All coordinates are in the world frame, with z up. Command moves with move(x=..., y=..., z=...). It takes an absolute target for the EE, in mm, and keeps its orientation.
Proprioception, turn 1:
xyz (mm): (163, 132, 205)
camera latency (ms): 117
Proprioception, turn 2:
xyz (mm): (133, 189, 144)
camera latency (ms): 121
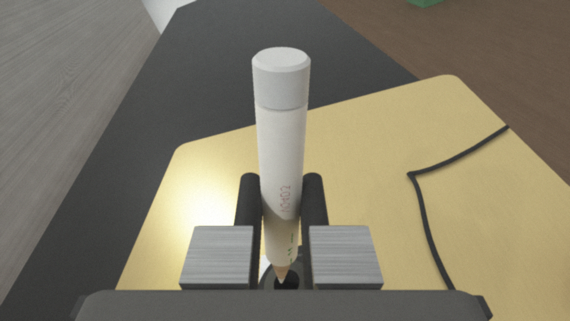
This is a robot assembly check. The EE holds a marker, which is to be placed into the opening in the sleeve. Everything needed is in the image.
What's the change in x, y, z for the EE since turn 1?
(-30, 57, -61)
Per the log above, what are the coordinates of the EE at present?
(133, 189, 144)
